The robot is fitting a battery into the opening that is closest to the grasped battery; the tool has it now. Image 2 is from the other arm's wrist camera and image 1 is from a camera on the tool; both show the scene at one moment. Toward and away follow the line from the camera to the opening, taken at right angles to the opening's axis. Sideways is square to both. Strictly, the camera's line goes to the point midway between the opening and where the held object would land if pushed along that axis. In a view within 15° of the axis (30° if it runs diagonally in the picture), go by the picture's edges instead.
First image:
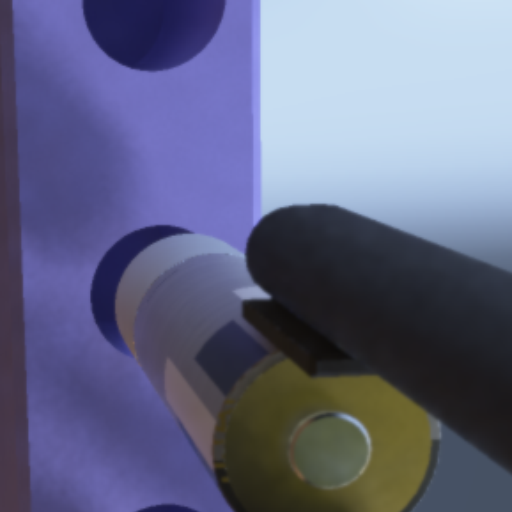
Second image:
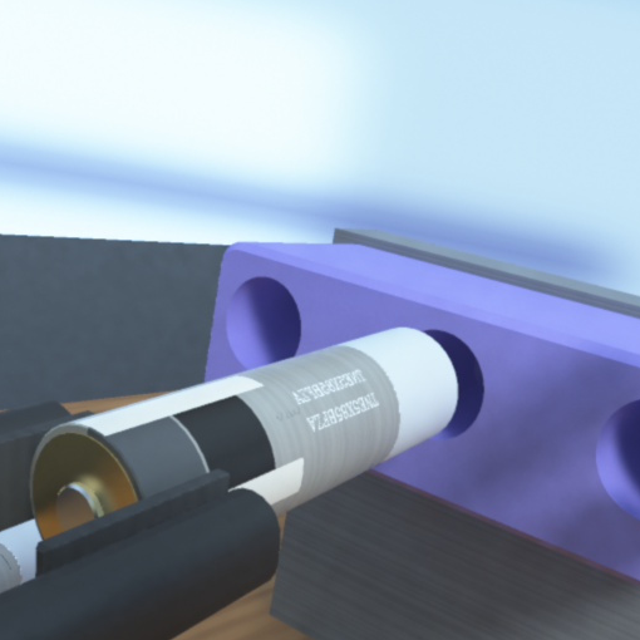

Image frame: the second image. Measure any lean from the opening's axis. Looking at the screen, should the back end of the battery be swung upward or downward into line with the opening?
upward
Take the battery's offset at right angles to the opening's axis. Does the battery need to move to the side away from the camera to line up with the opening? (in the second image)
Yes
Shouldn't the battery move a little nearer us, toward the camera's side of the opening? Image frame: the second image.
No
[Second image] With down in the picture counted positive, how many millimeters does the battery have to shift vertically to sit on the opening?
1 mm
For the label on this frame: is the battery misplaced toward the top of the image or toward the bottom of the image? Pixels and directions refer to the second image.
Top
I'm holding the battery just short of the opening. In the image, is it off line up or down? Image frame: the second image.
up
